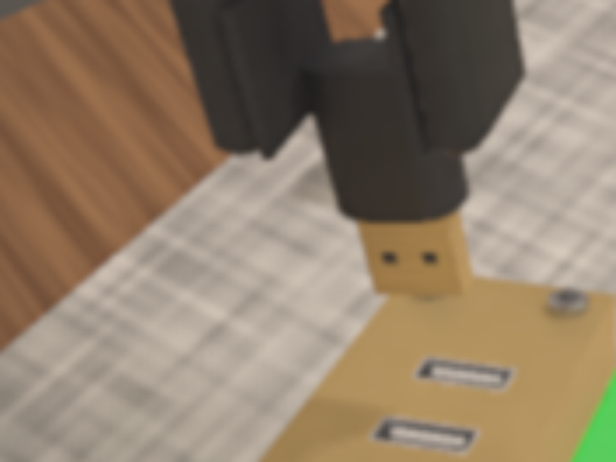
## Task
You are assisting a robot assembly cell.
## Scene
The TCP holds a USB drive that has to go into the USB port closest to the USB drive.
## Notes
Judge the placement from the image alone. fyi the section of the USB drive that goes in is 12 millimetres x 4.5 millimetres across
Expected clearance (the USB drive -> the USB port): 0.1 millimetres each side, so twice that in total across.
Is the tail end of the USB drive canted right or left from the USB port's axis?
Left

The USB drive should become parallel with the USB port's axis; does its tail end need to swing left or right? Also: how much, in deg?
Right, 7 degrees

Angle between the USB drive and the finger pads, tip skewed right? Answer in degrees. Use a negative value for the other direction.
0

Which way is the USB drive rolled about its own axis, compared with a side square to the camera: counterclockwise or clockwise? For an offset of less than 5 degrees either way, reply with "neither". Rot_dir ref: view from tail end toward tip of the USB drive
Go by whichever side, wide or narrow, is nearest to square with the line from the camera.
Clockwise

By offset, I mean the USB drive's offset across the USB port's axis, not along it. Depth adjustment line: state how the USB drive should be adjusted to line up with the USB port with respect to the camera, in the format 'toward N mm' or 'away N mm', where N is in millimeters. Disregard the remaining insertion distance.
away 3 mm

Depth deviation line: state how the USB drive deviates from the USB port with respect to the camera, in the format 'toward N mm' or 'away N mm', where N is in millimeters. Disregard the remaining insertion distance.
toward 3 mm
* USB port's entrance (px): (464, 373)
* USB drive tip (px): (424, 287)
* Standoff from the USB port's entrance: 0.015 m
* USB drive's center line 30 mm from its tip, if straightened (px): (403, 58)
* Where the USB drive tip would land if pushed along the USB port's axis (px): (433, 387)
